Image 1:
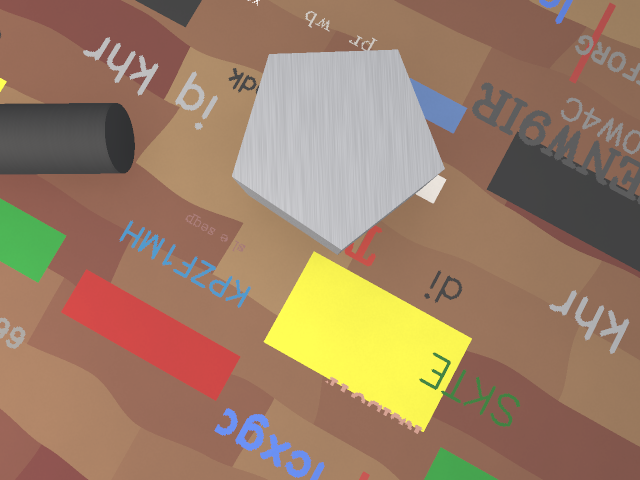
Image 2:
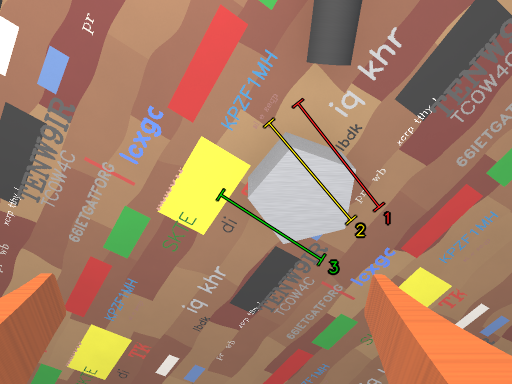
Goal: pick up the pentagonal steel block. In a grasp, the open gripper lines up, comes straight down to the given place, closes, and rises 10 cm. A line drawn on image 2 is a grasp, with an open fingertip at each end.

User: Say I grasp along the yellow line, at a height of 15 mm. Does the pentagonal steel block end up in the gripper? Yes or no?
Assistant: Yes

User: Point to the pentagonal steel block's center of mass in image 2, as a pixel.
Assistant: (300, 188)
